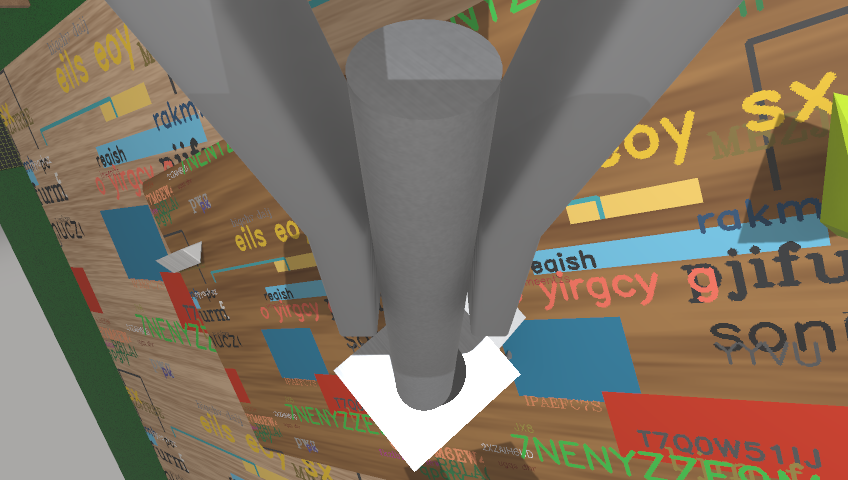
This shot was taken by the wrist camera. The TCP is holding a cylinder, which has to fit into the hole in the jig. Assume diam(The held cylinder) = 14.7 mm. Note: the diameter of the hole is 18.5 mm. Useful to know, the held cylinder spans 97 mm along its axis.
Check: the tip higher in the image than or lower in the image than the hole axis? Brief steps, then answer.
Tip at x=423, y=381, hole at x=432, y=371
Gap along the axis ≈ 4.6 mm
Pushed straight in, it lands at x=423, y=380
Its miss has a component of 9.2 px down in the image
Scale that way ≈ 3.86 px/mm
Offset = 9.2 / 3.86 = 2.4 mm
=> lower
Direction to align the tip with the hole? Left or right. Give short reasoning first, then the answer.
Tip at x=423, y=381, hole at x=432, y=371
Gap along the axis ≈ 4.6 mm
Pushed straight in, it lands at x=423, y=380
Its miss has a component of 8.5 px left
Scale that way ≈ 3.72 px/mm
Offset = 8.5 / 3.72 = 2.3 mm
=> right
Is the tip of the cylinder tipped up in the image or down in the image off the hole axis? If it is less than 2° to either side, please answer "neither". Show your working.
Tip at x=423, y=381
50 mm back along its center line: x=423, y=293
If it were straight, that would be at x=429, y=410
The difference has a component of 116.3 px up in the image
At about 6.18 px/mm, that's 116.3 / 6.18 = 18.8 mm
Its back end leans asin(18.8 / 50) = 22° that way, so its tip points down in the image
=> down
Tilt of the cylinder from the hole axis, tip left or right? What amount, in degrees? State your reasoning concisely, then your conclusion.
Tip at x=423, y=381
50 mm back along its center line: x=423, y=293
If it were straight, that would be at x=429, y=410
The difference has a component of 5.2 px left
At about 6.03 px/mm, that's 5.2 / 6.03 = 0.9 mm
Its back end leans asin(0.9 / 50) = 1° that way, so its tip points right
=> right, 1°
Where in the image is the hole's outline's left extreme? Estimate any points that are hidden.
x=397, y=371
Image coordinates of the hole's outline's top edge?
x=432, y=336
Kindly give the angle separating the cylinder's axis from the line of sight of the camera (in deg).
17°
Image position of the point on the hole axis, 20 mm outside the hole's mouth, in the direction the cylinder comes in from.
x=435, y=377
